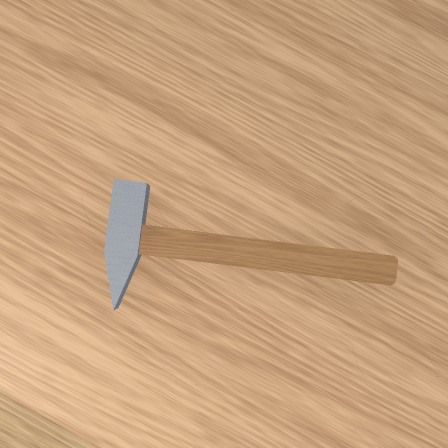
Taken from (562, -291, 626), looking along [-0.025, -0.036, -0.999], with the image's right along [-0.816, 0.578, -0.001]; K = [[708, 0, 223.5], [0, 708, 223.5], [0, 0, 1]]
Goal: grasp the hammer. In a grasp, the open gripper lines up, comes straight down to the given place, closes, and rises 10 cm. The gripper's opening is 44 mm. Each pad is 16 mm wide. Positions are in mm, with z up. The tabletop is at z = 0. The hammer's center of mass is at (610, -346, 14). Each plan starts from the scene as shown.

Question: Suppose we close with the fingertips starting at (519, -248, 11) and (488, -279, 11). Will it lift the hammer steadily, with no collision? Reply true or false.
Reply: false

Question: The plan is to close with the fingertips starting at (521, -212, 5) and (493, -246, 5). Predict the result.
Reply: A finger hits the hammer on the way in.
